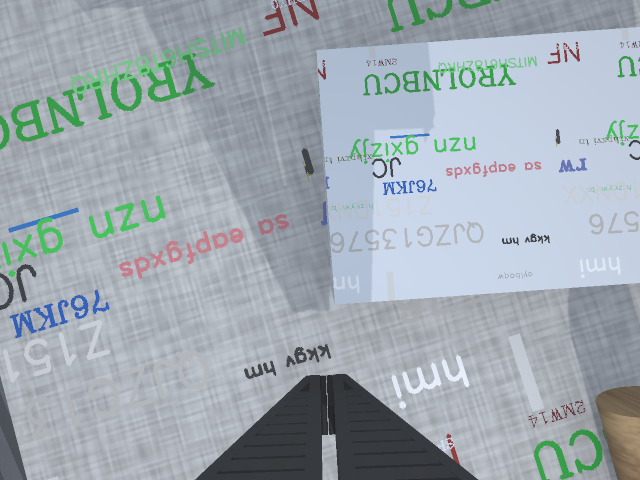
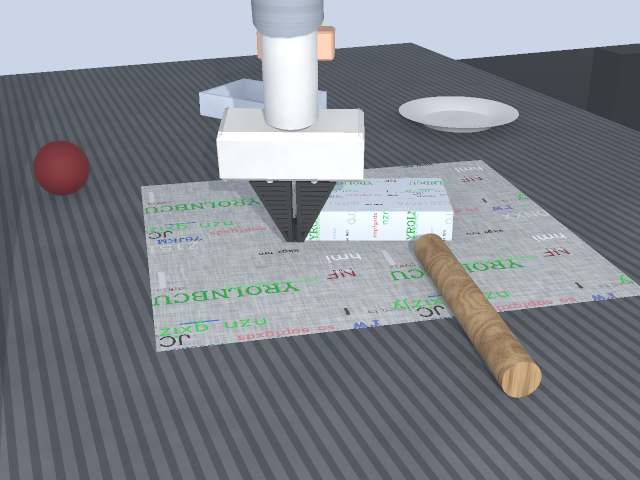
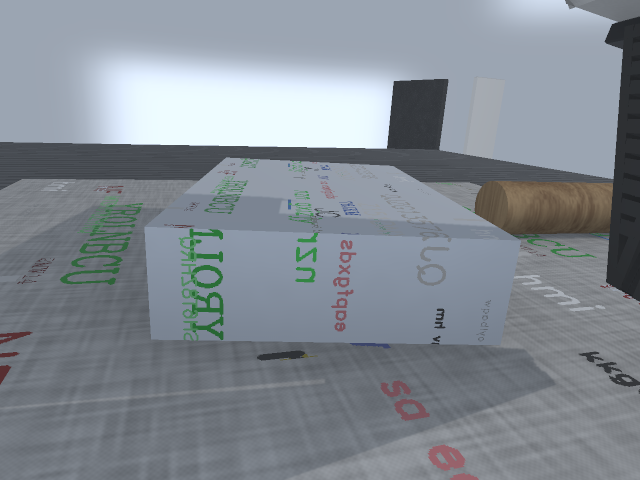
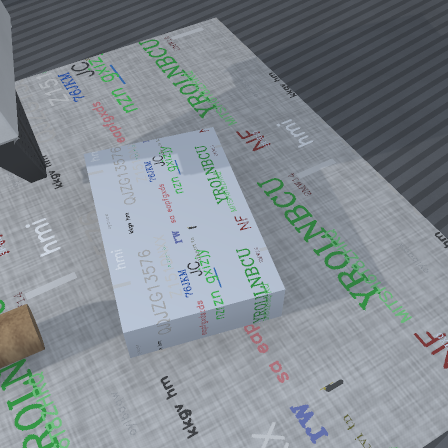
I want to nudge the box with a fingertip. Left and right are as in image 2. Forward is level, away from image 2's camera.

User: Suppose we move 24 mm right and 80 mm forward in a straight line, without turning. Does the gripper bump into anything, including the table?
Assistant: Yes.
